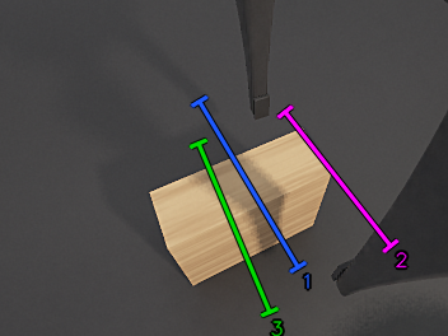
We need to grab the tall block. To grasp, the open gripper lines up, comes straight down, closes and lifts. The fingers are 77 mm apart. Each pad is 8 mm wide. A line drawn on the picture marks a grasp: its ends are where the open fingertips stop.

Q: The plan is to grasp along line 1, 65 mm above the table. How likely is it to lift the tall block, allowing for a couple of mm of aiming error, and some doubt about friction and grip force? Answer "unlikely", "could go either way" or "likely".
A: unlikely
